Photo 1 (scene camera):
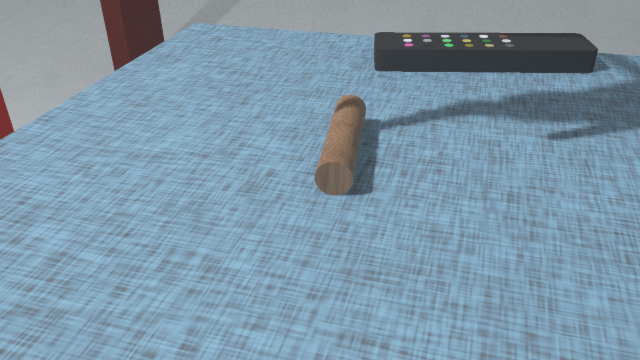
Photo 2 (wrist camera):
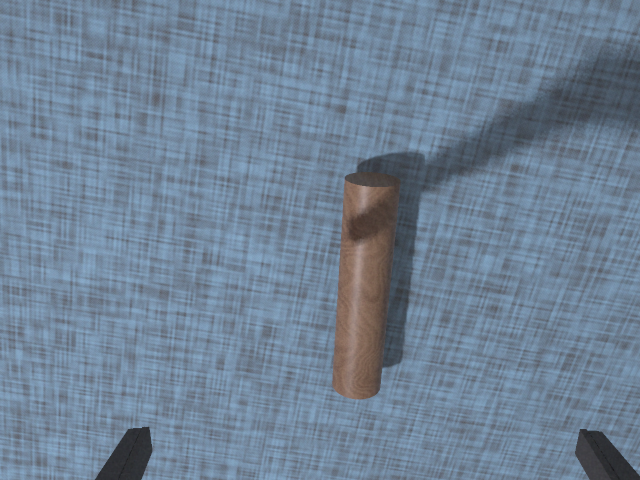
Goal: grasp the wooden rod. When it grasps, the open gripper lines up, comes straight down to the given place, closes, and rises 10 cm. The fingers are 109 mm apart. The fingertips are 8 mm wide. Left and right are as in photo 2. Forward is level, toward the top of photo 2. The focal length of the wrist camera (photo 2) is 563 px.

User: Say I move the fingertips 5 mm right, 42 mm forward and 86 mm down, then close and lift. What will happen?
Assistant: It's held firmly, and lifts cleanly.

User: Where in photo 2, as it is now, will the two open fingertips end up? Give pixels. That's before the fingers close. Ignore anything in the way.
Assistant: [217, 187] and [511, 187]

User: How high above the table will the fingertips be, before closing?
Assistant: 8 mm
